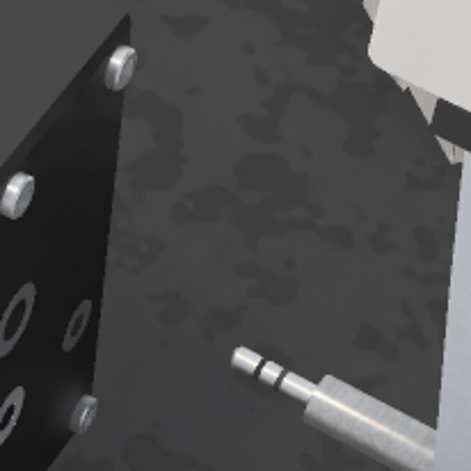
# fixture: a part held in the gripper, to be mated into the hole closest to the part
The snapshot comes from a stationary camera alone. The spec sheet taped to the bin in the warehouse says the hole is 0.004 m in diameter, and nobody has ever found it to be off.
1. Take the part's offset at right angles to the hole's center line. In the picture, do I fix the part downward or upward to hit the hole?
Fix it downward in the picture.

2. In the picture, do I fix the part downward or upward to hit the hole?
Fix it downward in the picture.

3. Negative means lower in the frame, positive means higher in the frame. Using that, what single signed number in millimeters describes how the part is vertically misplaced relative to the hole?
+5.6 mm

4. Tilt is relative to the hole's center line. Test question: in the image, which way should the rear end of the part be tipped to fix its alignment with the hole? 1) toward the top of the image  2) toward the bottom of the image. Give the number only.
1

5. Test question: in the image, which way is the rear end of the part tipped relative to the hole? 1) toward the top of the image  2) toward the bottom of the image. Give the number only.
2

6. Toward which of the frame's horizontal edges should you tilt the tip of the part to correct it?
Toward the bottom edge
